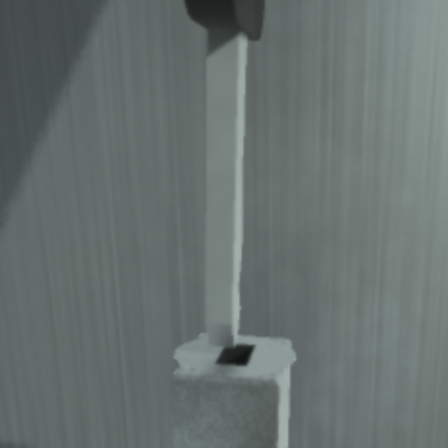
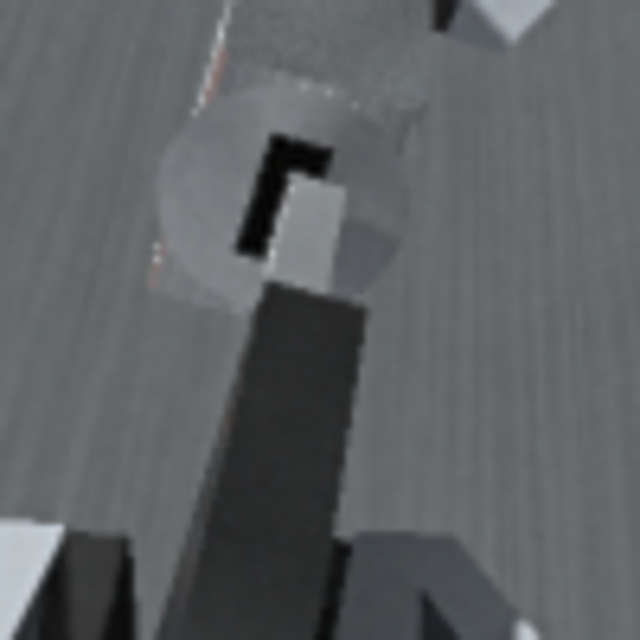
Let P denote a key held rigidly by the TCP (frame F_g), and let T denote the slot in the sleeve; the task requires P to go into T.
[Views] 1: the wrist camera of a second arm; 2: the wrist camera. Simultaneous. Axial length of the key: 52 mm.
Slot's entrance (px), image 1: (236,354)
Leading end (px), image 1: (223,344)
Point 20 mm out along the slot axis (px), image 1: (235,138)
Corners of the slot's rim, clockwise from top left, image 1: (225,343), (255,345), (247,366), (214,364)
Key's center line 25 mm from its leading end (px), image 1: (228,58)
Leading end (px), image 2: (308,211)
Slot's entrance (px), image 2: (283,201)
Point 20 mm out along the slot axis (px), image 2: (244,415)
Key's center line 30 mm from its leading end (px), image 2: (229,568)
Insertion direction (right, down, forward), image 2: [-0.04, -0.43, 0.90]
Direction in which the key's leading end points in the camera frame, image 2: [-0.01, -0.42, 0.91]
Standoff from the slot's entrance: 0.001 m
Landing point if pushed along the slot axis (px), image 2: (310,200)
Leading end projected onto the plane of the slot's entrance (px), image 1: (223,355)
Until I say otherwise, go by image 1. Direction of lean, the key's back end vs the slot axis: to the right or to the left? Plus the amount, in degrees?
Right, 2°
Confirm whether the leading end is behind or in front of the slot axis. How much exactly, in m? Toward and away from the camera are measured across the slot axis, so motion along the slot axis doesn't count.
0.000 m
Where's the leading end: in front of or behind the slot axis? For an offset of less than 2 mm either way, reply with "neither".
neither
